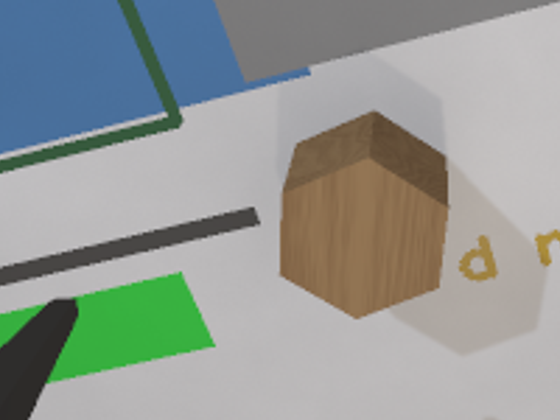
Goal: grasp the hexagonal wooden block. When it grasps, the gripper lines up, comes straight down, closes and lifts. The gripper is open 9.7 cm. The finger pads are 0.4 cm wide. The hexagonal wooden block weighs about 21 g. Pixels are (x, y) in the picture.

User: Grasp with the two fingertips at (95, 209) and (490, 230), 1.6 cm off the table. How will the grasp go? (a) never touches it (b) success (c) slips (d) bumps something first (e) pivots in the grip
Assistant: b
